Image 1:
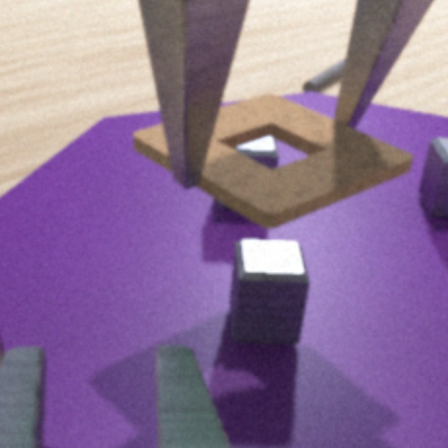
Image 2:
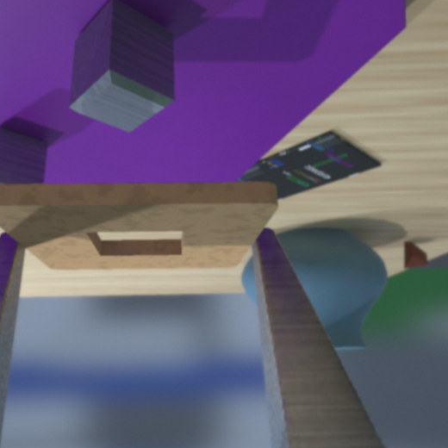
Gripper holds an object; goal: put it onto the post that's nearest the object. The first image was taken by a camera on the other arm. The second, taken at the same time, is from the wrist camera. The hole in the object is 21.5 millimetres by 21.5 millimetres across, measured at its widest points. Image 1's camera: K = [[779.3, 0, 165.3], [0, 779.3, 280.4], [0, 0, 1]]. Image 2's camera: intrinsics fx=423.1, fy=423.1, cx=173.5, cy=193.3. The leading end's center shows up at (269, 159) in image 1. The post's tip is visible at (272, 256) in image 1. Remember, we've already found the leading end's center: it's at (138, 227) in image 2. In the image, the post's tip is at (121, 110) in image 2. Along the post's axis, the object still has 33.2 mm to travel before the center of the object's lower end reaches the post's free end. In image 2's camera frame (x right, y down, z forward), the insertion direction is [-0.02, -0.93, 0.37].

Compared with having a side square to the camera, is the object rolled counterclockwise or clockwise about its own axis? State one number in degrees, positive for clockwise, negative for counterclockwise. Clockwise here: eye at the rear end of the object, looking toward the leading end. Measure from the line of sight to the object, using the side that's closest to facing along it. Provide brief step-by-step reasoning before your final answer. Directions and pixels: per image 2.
Across its leading end, its midline runs from (25, 228) to (251, 226)
Square to the camera, that would run from (22, 226) to (249, 228)
So it's rolled about 4° counterclockwise
So: -4
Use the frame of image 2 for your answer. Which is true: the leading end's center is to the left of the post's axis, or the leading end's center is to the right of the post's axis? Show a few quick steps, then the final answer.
Leading end at (138, 227), post at (121, 110)
Gap along the axis ≈ 33.2 mm
Pushed straight on, it lands at (140, 111)
Its miss has a component of 19.5 px right
Scale that way ≈ 3.68 px/mm
Offset = 19.5 / 3.68 = 5.3 mm
So: Right
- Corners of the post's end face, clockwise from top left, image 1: (242, 240), (296, 242), (303, 272), (246, 270)
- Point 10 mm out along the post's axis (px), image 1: (275, 227)
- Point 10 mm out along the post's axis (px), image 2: (120, 142)
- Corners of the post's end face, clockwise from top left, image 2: (78, 112), (111, 83), (164, 107), (129, 132)
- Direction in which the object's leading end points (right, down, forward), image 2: [-0.02, -0.93, 0.37]
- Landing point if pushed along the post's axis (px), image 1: (257, 260)
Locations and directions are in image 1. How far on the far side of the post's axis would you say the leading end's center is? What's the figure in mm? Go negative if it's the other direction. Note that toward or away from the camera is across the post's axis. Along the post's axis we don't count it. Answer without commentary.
-3.3
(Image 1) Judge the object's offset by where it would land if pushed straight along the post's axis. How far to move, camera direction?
3.3 mm away from the camera.
